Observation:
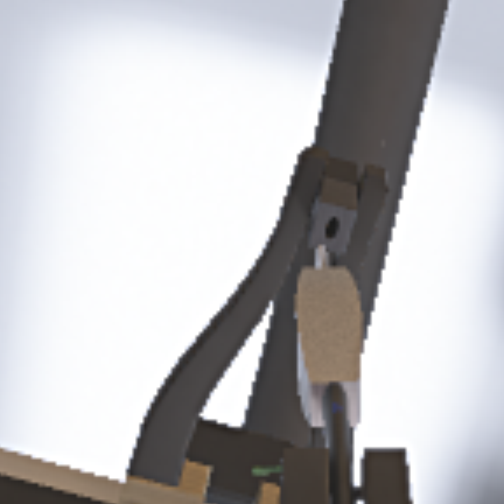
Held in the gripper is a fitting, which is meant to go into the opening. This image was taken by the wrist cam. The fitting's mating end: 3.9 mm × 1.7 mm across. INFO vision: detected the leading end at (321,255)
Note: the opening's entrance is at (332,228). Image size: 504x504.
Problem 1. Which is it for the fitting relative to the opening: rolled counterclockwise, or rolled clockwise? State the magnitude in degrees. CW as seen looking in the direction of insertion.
Unclear from this view: somewhere between 0° and 40° counterclockwise. I'd look again from closer, or from another side.
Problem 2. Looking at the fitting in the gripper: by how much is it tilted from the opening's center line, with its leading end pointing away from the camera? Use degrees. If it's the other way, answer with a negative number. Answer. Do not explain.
-1
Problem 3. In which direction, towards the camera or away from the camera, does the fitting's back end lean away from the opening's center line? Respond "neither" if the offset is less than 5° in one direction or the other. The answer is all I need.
neither
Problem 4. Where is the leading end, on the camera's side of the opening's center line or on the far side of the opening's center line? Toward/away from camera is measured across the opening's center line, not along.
camera's side
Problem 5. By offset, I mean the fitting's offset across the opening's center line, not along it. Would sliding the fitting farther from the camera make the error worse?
No
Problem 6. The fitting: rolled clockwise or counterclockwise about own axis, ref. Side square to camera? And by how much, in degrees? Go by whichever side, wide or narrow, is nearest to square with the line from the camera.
Can't tell exactly from this view: somewhere between 33° clockwise and 8° counterclockwise. A closer look or another angle would help.
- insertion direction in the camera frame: [0.02, -0.43, 0.90]
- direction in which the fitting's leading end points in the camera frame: [-0.06, -0.46, 0.89]
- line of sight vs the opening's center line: 23°
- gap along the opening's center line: 23.5 mm
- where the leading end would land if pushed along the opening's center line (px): (326,199)
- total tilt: 5°
